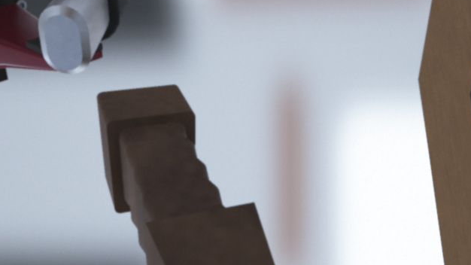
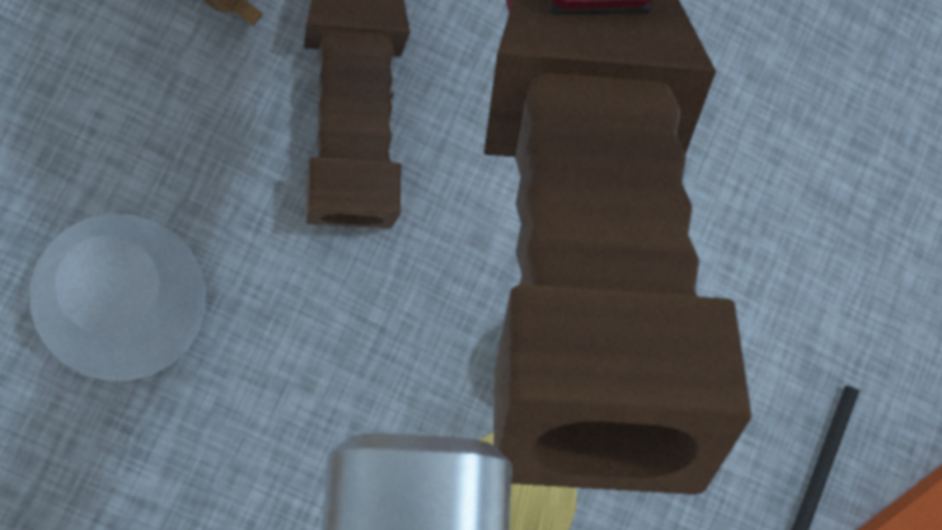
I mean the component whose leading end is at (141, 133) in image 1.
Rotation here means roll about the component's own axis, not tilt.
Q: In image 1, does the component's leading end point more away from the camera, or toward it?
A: Away

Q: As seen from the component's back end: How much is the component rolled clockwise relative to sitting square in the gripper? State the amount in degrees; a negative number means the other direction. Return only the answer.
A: 0.3
